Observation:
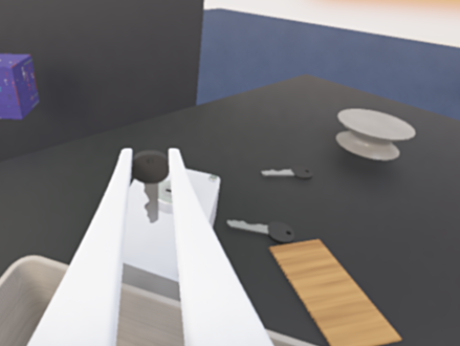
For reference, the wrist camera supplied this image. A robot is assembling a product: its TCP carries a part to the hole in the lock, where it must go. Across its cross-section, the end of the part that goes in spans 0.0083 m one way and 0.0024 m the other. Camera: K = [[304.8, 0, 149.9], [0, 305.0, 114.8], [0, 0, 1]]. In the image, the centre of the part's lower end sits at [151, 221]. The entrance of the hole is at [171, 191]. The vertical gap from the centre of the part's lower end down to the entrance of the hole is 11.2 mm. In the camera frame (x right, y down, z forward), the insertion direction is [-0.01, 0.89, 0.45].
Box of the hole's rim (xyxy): [165, 188, 177, 193]
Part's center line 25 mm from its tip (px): [151, 190]
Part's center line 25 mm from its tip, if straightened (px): [152, 188]
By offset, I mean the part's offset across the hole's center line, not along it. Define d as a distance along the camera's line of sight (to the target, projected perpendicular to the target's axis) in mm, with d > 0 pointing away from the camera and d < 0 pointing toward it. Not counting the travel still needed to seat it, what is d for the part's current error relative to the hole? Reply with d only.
-40
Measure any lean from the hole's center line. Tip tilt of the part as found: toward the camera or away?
As found, the tip is tilted 5° away from the camera.
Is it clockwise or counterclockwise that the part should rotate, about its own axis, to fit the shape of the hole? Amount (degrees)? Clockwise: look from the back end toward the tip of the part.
Hard to tell from this view: probably between 30° clockwise and 2° counterclockwise. I'd look again from closer, or from another side.
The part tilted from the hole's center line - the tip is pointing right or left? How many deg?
1° right
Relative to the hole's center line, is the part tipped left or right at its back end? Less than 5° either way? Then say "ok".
ok
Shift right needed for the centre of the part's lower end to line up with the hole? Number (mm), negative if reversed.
12
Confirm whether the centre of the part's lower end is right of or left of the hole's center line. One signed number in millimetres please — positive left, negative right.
12
